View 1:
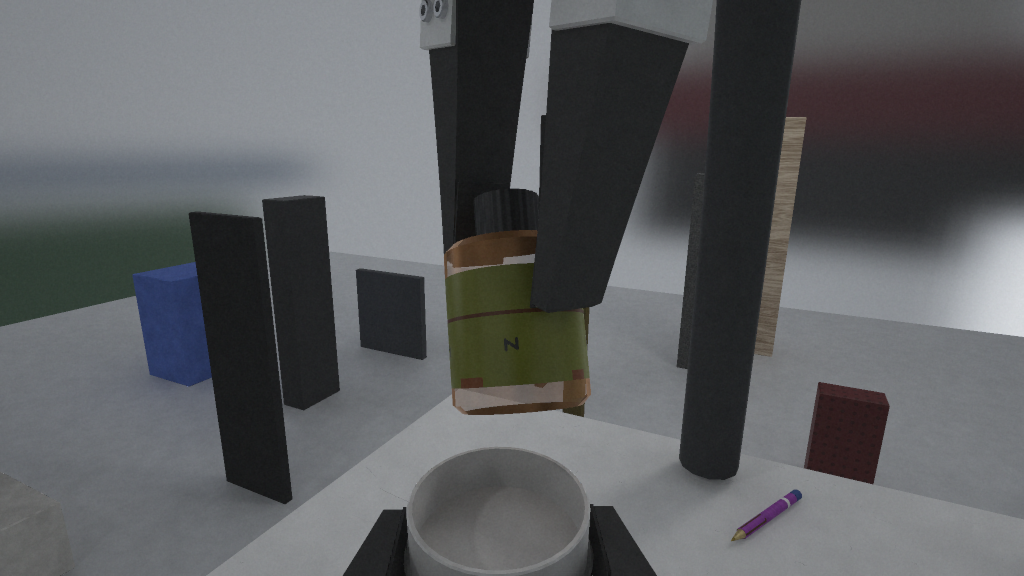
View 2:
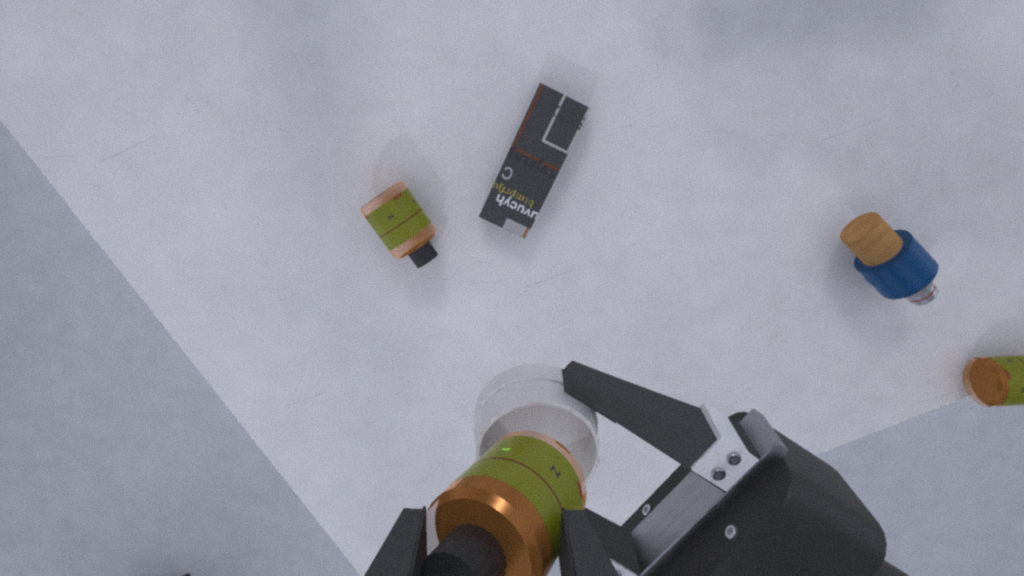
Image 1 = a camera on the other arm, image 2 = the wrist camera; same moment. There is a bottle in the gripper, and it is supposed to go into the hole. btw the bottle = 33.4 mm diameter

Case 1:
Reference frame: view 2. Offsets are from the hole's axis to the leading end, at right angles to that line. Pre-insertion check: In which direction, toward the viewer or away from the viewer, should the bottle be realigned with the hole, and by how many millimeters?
Away from the viewer, 8.4 mm

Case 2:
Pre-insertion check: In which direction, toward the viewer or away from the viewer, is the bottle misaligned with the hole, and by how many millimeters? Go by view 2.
Toward the viewer, 8.4 mm

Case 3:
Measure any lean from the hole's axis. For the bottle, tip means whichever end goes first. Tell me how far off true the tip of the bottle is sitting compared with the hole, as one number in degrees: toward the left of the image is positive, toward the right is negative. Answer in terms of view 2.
-24°

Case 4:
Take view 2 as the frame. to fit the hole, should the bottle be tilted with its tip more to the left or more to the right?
left

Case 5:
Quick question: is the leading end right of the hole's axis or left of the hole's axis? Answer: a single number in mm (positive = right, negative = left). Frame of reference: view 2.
-1.2

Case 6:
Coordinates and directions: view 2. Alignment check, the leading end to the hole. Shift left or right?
Right

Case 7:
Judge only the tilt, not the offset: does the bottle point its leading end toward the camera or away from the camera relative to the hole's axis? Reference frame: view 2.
Away

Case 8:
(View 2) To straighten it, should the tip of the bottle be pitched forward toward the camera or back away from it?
The tip should be pitched forward toward the camera.

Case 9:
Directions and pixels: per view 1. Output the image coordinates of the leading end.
(522, 407)

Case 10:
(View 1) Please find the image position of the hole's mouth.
(498, 500)

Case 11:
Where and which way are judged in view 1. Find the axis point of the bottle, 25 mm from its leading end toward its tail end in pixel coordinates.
(514, 305)

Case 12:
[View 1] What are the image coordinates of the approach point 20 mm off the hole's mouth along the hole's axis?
(498, 430)

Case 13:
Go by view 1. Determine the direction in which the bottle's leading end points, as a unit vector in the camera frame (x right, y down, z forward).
[0.08, 0.99, -0.14]

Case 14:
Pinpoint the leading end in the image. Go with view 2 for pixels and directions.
(536, 479)

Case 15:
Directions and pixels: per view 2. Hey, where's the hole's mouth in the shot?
(538, 454)

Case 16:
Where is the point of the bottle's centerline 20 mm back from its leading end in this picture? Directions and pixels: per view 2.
(510, 512)

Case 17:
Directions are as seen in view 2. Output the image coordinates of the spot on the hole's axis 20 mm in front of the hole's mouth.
(541, 495)

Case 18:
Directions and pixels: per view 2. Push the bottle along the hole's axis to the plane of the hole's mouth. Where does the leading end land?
(533, 435)

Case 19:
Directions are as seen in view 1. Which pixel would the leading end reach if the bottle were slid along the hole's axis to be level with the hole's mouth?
(521, 483)
